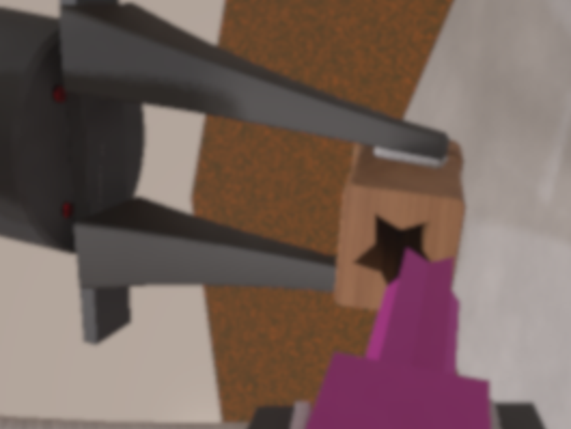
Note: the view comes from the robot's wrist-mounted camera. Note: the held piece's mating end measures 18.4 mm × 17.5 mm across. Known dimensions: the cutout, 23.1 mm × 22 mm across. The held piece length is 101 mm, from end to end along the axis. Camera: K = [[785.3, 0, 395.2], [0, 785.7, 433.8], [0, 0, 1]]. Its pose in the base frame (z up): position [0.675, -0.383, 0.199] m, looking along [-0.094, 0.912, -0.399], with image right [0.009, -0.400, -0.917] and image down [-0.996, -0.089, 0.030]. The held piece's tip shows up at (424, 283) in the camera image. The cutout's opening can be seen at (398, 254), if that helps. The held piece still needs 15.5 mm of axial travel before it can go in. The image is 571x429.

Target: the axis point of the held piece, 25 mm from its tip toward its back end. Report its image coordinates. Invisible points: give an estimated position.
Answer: (418, 323)
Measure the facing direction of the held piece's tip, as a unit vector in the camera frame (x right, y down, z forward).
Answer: [0.09, -0.51, 0.86]
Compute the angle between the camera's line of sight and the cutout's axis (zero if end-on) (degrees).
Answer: 18
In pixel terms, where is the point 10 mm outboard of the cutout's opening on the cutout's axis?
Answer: (396, 267)
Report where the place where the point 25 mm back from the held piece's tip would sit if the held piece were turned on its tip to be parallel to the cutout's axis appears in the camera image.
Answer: (424, 324)
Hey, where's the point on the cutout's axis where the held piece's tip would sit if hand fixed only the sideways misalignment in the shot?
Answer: (395, 275)
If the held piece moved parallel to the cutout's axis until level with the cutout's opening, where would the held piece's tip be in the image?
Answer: (425, 262)
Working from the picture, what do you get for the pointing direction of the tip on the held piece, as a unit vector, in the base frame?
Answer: [0.43, 0.79, -0.44]
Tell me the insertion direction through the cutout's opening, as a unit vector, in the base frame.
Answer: [0.43, 0.81, -0.39]
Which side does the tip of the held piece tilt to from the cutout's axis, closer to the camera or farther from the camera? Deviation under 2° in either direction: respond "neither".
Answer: neither
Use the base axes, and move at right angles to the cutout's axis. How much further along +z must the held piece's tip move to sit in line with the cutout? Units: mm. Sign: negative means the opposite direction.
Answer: 6.7
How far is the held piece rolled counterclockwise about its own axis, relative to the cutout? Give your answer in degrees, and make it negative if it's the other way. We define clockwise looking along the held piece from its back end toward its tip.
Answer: -2
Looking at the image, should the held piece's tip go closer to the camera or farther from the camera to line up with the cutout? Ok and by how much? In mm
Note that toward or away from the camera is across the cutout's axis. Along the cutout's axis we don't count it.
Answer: 1.7 mm closer
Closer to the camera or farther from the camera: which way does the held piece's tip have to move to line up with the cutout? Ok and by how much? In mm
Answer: 1.7 mm closer
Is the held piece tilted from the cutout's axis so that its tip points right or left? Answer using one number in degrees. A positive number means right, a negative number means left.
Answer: 3
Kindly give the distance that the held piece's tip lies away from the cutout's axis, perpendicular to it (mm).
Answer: 7.3
